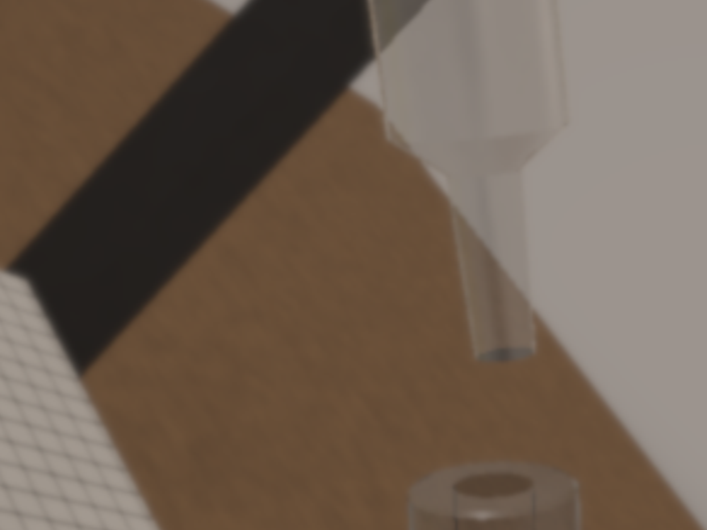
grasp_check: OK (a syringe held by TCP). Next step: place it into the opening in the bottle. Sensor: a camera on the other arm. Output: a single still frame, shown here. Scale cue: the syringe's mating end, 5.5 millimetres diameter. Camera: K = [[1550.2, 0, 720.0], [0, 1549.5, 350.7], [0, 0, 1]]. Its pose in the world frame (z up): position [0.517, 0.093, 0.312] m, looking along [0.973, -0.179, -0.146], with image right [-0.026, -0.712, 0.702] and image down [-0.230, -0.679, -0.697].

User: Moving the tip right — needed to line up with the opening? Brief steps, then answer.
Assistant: Tip at (505, 354), opening at (493, 485)
Gap along the axis ≈ 10.1 mm
Pushed straight in, it lands at (509, 484)
Its miss has a component of 15.8 px right
Scale that way ≈ 13.33 px/mm
Offset = 15.8 / 13.33 = 1.2 mm
So: no

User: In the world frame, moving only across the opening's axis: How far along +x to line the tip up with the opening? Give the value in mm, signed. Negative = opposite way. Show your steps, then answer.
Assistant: Move right ≈ -1.2 mm, along [0.12, -0.71, 0.70]
Move to the far side ≈ 0.0 mm, along [0.99, 0.09, -0.08]
x: -1.2 × 0.12 + 0.0 × 0.99 = -0.1 mm
So: -0.1

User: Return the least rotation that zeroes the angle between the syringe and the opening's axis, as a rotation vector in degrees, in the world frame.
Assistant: [5, 0, 0]

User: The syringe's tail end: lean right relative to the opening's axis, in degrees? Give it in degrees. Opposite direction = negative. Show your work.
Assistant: Tip at (505, 354)
20 mm back along its center line: (473, 83)
If it were straight, that would be at (496, 82)
The difference has a component of 22.7 px left
At about 14.17 px/mm, that's 22.7 / 14.17 = 1.6 mm
Its tail end leans asin(1.6 / 20) = 5° that way, so its tip points right
So: -5

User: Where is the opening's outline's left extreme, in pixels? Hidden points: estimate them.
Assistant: (453, 487)

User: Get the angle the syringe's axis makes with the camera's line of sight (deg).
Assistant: 77

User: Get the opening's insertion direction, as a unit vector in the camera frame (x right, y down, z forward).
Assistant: [0.00, 0.97, 0.23]

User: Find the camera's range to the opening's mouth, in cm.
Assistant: 11.9 cm

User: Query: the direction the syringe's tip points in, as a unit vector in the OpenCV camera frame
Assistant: [0.08, 0.97, 0.24]

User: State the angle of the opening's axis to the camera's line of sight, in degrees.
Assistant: 72
